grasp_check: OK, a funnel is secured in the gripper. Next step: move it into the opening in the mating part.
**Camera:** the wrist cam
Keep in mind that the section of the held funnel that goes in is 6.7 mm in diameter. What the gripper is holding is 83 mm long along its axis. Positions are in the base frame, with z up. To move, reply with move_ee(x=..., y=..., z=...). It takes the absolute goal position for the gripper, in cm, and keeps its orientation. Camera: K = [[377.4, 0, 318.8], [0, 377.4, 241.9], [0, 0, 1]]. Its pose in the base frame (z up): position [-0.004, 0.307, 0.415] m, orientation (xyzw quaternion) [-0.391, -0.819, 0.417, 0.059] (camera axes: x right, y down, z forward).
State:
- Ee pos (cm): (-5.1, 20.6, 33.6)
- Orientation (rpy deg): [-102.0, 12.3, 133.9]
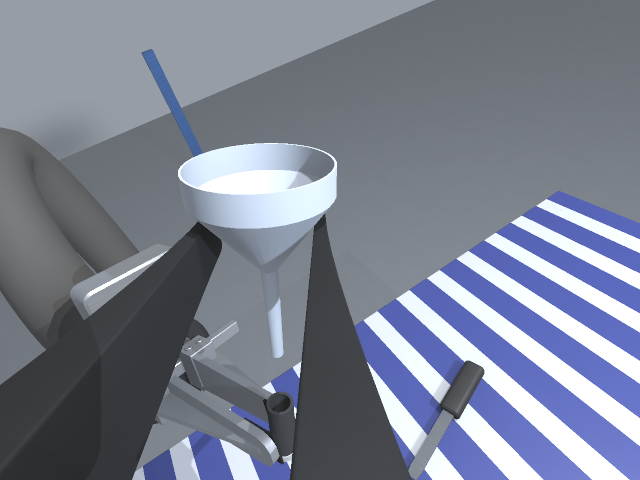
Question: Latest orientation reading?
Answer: [-102.0, 12.3, 133.9]
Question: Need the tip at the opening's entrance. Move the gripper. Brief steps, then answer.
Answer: Now at (-5.1, 20.6, 33.6)
Move by (1.1, 0.3, -2.5)
x: -5.1 + 1.1 = -4.0
y: 20.6 + 0.3 = 20.9
z: 33.6 - 2.5 = 31.1
So: move_ee(x=-4.0, y=20.9, z=31.1)
